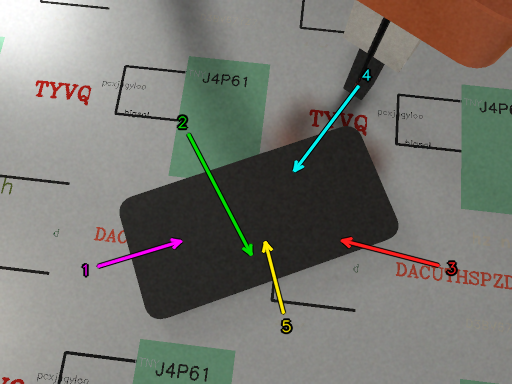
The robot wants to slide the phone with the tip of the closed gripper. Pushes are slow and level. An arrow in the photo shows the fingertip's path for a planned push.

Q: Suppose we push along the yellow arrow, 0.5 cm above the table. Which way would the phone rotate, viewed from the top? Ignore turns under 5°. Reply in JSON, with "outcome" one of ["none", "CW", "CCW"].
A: {"outcome": "none"}
